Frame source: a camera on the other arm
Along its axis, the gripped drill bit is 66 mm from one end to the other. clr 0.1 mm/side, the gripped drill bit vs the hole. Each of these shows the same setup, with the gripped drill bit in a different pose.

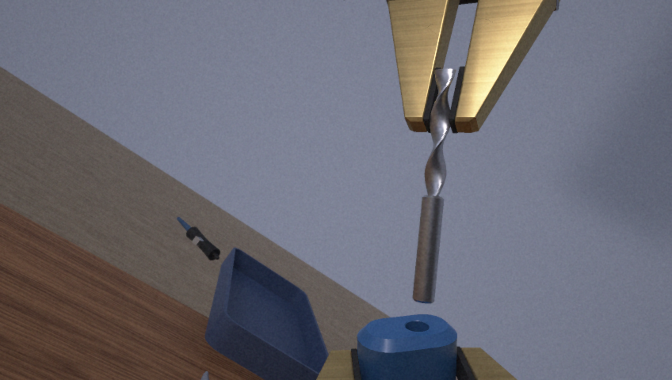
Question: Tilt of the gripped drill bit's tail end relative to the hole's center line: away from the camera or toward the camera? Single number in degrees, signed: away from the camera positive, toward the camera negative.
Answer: +14

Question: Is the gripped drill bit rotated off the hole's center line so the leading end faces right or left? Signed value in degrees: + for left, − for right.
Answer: +5
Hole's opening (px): [417, 325]
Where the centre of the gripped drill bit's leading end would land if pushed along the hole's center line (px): [423, 316]
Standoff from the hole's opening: 4.3 mm

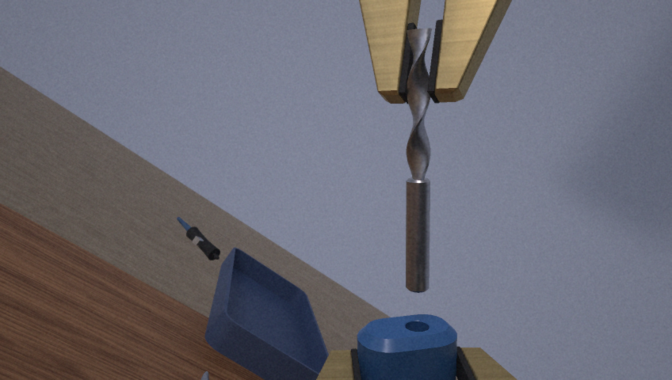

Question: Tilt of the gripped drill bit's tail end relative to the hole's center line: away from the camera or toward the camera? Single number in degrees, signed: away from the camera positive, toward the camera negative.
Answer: 0

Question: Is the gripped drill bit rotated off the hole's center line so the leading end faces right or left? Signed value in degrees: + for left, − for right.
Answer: 0
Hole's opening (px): [417, 325]
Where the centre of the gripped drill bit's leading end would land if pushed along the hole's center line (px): [417, 325]
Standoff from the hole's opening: 10.4 mm

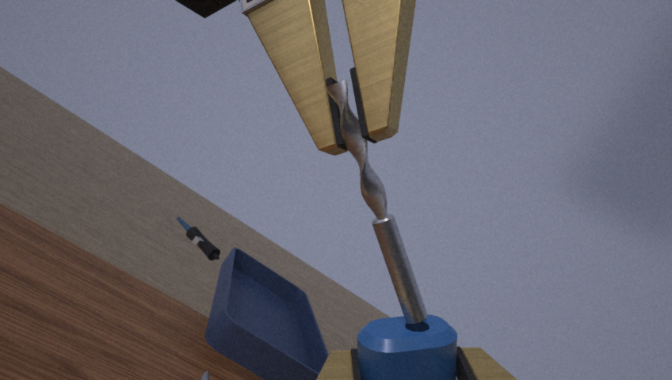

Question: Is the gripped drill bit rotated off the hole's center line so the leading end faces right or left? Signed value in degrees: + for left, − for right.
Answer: -18
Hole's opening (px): [417, 325]
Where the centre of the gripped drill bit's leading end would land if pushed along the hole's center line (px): [417, 325]
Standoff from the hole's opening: 1.7 mm

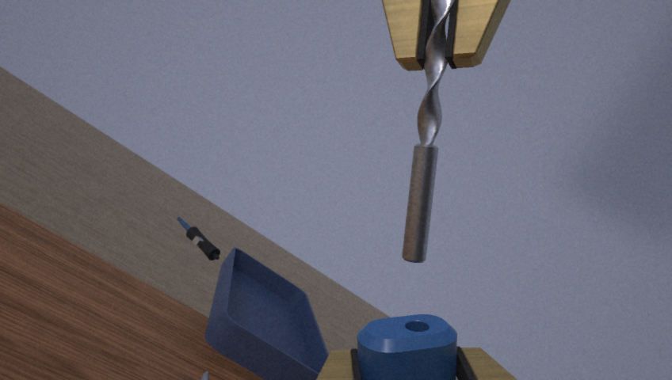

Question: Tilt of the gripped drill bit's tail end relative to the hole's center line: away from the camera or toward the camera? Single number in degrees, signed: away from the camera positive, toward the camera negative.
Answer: +7

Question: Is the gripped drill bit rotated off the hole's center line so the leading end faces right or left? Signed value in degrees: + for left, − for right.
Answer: +6
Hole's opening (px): [417, 325]
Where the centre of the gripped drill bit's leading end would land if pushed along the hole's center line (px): [413, 330]
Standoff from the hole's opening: 19.3 mm
